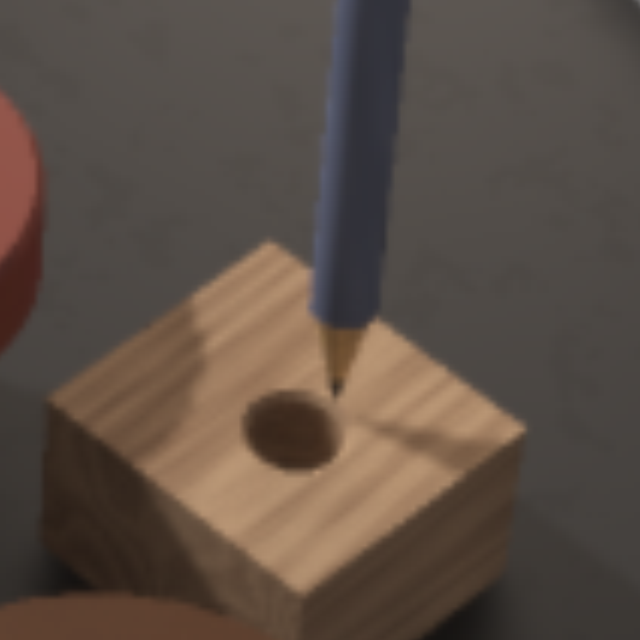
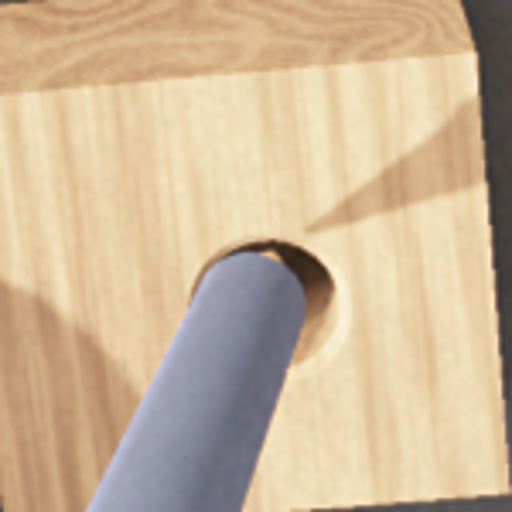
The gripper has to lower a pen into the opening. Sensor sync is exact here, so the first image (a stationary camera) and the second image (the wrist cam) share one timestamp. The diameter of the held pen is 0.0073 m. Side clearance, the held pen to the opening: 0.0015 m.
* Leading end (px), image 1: (335, 396)
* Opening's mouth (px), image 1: (296, 430)
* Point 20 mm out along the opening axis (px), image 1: (309, 297)
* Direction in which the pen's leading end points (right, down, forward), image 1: [-0.05, 0.76, 0.65]
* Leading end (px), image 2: (272, 255)
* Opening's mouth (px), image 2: (270, 310)
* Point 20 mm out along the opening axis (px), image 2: (270, 444)
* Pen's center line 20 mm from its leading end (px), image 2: (233, 350)
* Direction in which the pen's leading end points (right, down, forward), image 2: [0.14, -0.10, 0.99]
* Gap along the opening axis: 2.1 mm
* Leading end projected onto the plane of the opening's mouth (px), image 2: (272, 244)
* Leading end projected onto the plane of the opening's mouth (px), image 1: (334, 410)

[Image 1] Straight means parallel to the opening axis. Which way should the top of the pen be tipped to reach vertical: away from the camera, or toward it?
toward

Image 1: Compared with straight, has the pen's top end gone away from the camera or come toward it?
Away

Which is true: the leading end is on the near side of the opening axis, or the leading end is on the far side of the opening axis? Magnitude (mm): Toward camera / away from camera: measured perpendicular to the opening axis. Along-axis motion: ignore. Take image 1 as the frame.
Far side, 3.5 mm

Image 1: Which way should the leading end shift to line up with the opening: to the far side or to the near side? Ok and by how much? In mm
Near side, 3.5 mm
